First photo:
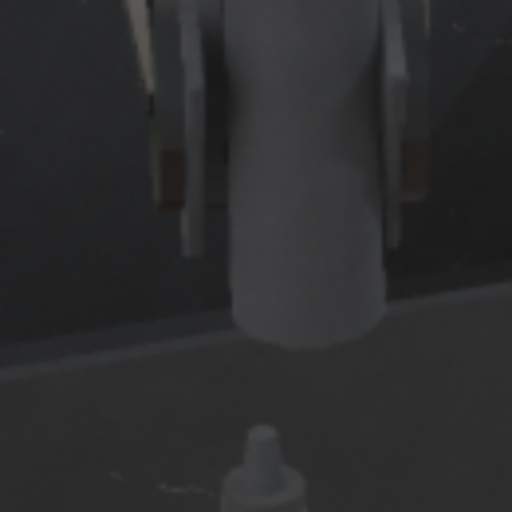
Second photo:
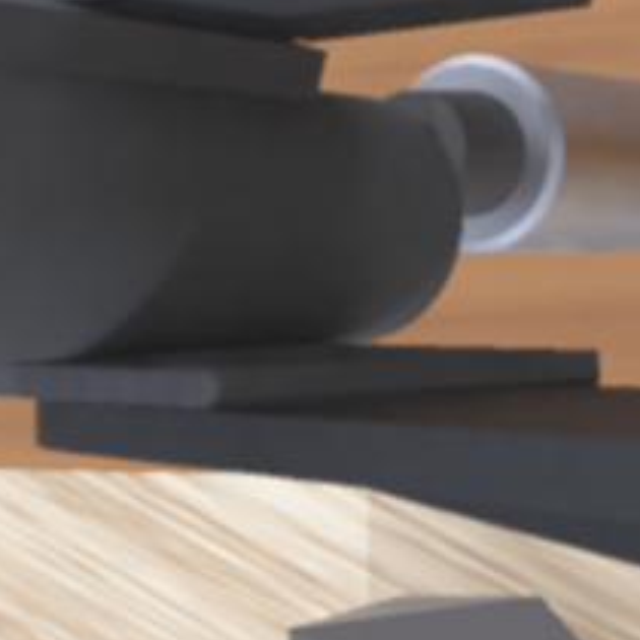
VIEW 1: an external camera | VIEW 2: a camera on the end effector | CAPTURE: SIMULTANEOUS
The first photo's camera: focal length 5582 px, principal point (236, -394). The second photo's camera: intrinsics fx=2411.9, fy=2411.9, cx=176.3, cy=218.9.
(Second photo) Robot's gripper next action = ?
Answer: Move the grasped part 0.4 cm up in the image and 0.4 cm away from the camera. Then guide it straight on.
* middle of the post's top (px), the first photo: (262, 432)
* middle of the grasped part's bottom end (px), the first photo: (307, 312)
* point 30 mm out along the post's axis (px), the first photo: (257, 123)
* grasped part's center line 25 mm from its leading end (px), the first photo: (302, 52)
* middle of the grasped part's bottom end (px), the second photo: (354, 218)
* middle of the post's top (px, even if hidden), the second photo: (369, 146)
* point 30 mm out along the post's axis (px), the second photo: (68, 124)
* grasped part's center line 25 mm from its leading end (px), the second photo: (88, 209)
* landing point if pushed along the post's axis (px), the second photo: (432, 220)
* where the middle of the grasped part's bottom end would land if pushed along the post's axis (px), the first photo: (308, 406)
